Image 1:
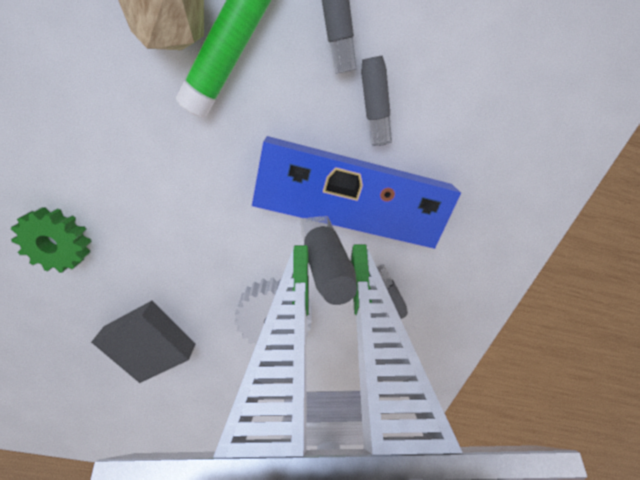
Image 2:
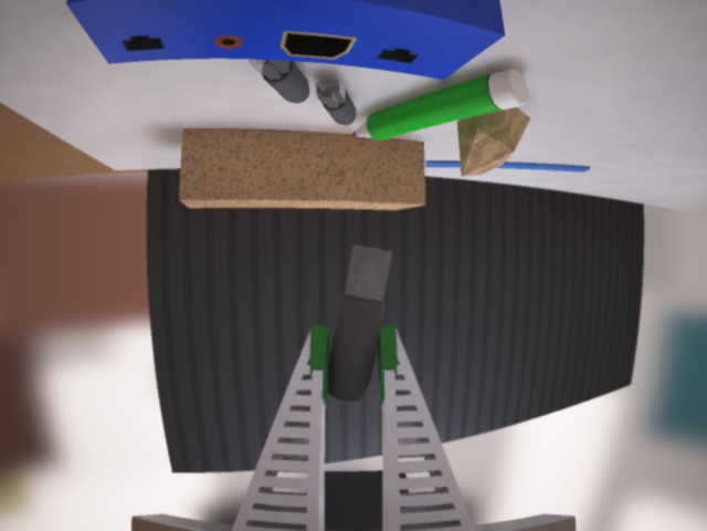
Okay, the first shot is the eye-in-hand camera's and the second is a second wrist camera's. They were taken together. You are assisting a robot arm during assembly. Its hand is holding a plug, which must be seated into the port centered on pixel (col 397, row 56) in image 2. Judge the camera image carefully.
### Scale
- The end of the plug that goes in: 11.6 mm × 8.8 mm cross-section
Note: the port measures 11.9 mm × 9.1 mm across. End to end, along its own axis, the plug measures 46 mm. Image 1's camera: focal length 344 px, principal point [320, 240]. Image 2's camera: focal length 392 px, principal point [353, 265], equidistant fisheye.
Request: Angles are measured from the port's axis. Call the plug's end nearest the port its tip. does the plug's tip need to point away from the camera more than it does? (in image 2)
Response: no

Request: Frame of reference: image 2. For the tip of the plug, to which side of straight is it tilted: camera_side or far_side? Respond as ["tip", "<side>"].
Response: ["tip", "far_side"]

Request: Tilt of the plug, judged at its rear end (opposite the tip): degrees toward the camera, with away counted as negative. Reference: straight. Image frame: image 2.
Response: 4°

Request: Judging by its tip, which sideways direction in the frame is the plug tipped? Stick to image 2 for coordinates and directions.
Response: Right

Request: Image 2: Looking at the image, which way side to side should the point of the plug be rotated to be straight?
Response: Left

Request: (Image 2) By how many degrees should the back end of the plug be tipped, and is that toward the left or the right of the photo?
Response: 10°, toward the right.

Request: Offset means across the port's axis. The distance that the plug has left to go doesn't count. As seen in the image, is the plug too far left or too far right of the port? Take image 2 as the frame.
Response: Too far left

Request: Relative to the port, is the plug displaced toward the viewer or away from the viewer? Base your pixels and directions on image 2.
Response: Toward the viewer

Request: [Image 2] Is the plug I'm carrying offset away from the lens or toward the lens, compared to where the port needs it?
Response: It's offset toward the lens.

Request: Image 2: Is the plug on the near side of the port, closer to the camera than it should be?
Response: Yes
